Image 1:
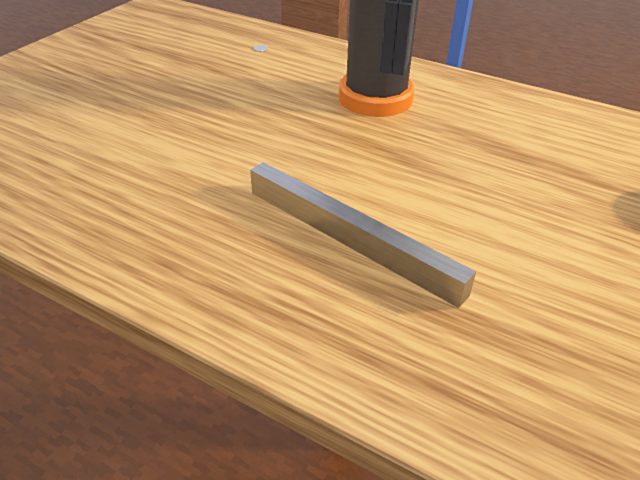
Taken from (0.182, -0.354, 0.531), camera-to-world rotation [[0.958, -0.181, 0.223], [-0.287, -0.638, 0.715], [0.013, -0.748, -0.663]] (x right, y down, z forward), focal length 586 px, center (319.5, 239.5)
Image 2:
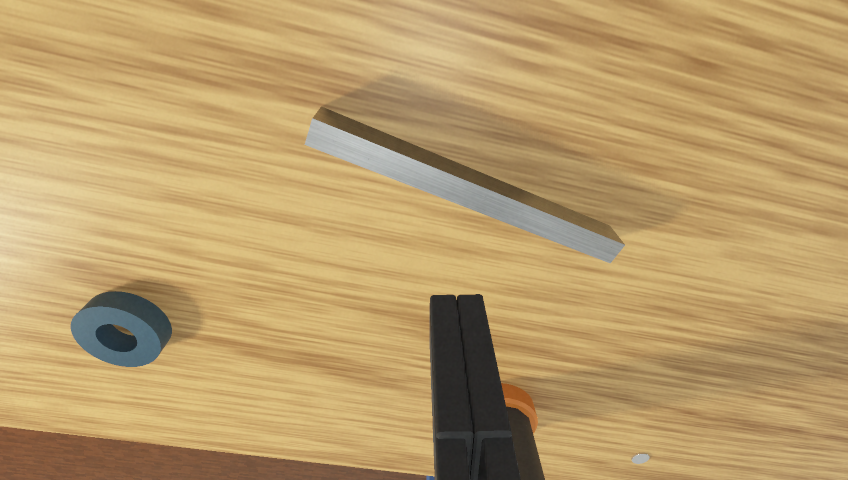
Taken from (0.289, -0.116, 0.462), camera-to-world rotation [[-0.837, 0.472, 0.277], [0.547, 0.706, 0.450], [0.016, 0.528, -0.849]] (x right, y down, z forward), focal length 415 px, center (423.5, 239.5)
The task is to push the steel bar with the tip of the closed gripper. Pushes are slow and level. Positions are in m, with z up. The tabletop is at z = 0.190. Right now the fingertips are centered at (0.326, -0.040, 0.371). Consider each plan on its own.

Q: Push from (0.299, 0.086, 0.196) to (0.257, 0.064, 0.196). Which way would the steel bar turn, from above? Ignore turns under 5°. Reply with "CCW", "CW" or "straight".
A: CCW

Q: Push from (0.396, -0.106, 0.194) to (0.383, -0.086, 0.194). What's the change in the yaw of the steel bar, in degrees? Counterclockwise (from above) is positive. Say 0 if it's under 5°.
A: 0

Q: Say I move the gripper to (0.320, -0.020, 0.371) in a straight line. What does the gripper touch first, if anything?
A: Nothing

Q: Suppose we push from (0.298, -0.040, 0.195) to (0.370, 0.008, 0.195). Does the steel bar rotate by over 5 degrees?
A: Yes.

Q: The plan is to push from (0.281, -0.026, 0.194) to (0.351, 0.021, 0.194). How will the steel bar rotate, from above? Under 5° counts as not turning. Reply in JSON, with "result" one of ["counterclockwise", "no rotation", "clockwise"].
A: {"result": "counterclockwise"}

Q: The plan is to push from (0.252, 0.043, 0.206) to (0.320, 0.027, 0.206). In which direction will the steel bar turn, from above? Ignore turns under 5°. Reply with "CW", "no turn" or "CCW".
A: CW
